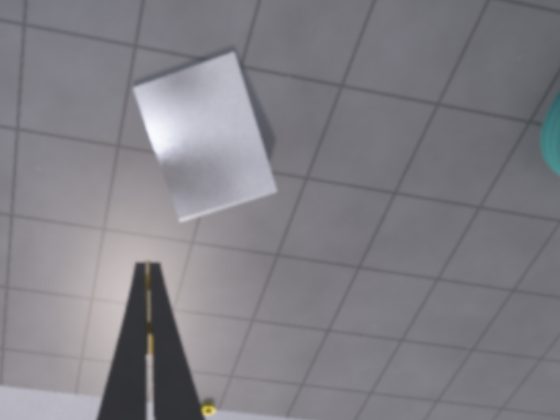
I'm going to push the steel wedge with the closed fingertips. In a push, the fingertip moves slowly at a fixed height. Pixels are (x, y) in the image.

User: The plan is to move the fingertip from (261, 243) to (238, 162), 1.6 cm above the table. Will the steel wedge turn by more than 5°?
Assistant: Yes.

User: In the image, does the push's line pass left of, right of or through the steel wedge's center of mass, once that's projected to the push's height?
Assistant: Right of it

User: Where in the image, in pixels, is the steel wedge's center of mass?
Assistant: (209, 152)

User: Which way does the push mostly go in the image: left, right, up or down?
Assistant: up
